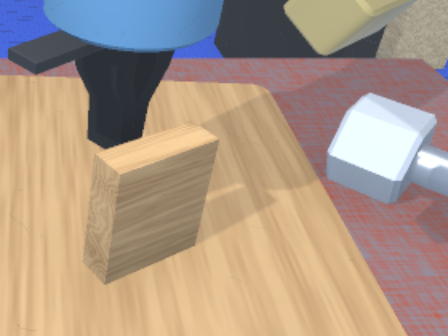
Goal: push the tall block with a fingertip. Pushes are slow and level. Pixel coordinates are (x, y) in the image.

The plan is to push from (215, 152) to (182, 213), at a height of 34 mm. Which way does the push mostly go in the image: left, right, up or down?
down

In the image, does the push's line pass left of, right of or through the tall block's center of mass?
Right of it

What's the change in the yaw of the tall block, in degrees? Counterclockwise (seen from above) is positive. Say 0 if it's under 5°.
-21
